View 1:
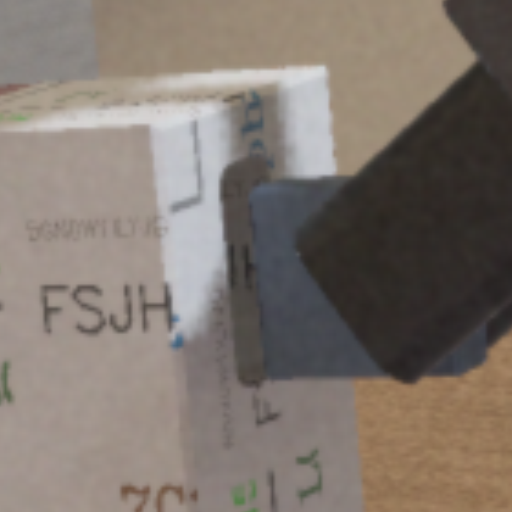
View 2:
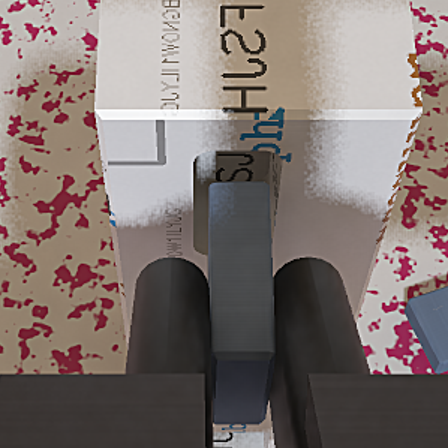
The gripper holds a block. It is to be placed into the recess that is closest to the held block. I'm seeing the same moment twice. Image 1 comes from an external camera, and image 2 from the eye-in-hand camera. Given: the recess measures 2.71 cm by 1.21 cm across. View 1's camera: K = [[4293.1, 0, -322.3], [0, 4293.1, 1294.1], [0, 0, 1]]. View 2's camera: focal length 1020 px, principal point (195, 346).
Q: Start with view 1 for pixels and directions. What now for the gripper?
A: It's lined up and straight, so push it straight in.
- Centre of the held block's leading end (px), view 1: (270, 279)
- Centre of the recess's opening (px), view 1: (252, 271)
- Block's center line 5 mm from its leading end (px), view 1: (306, 278)
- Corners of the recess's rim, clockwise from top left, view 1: (217, 167), (267, 149), (287, 371), (237, 392)
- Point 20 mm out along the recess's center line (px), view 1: (398, 266)
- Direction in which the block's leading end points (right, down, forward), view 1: [-0.79, -0.12, 0.60]
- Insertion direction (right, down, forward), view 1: [-0.79, -0.12, 0.60]
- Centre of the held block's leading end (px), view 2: (236, 224)
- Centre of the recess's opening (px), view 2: (235, 207)
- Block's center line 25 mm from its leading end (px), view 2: (239, 381)
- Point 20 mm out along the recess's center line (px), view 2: (237, 330)
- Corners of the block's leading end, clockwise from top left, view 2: (215, 181), (263, 181), (255, 262), (212, 262)
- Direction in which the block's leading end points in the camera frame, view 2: [0.00, -0.90, 0.44]
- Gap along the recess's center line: 2 mm
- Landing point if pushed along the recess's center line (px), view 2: (236, 211)
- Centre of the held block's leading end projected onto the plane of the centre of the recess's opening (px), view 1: (254, 280)
